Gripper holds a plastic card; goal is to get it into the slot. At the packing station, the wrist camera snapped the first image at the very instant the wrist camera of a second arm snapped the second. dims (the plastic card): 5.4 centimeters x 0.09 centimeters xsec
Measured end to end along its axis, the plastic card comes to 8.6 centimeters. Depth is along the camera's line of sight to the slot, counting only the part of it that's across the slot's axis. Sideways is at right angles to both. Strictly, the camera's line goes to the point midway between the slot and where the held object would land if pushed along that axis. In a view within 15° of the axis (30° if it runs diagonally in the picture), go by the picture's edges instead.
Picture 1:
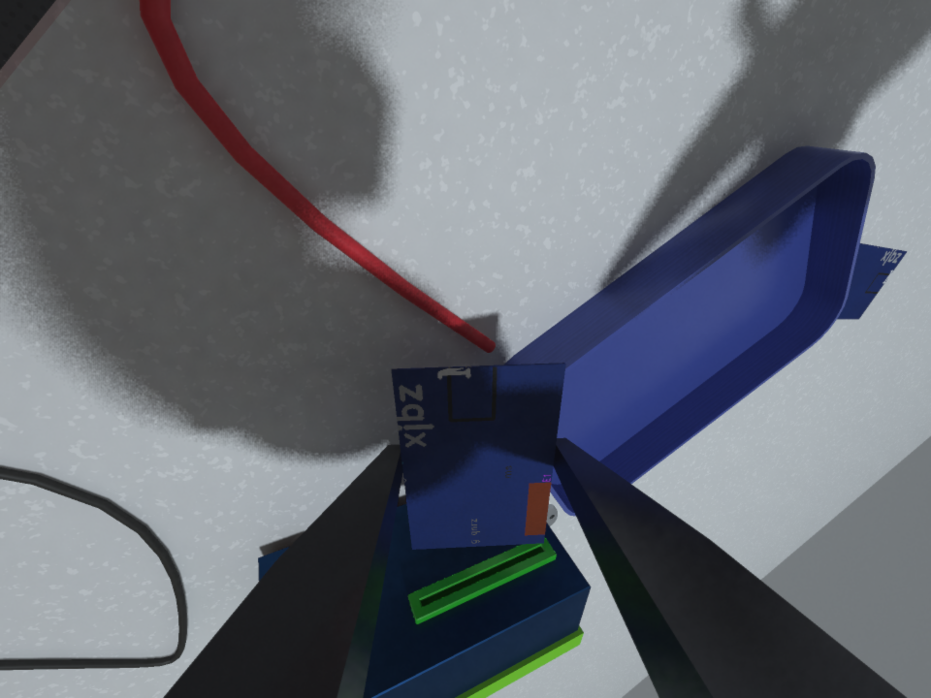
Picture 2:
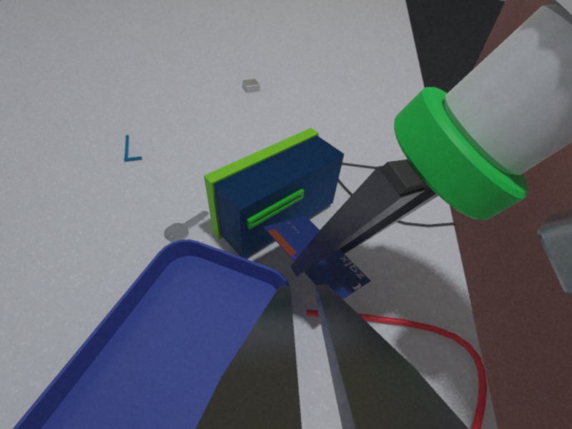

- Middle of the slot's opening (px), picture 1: [485, 573]
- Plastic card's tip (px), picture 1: [478, 545]
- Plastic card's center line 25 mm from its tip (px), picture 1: [478, 503]
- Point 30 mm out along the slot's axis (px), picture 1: [486, 530]
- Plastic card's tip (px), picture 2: [285, 220]
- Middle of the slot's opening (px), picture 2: [278, 209]
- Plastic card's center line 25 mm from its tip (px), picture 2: [303, 239]
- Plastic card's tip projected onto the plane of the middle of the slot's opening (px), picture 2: [278, 213]
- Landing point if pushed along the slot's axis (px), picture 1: [477, 560]
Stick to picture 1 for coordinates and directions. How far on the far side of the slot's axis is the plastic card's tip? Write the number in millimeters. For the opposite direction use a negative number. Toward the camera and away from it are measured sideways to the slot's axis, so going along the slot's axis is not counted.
+5.6
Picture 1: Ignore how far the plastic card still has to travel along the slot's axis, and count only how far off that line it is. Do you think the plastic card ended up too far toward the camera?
No
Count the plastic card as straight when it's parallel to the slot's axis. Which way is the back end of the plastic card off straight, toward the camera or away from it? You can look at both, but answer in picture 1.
Away from the camera, by 4°.
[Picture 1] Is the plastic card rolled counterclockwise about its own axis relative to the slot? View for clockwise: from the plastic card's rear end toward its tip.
No
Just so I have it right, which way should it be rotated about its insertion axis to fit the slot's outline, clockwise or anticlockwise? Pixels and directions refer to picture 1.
Anticlockwise
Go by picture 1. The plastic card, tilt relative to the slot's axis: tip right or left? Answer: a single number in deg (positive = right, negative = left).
+1
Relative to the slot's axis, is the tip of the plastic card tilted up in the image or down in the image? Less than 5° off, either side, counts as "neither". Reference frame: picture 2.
neither
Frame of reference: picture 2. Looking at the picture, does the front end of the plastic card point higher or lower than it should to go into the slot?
higher
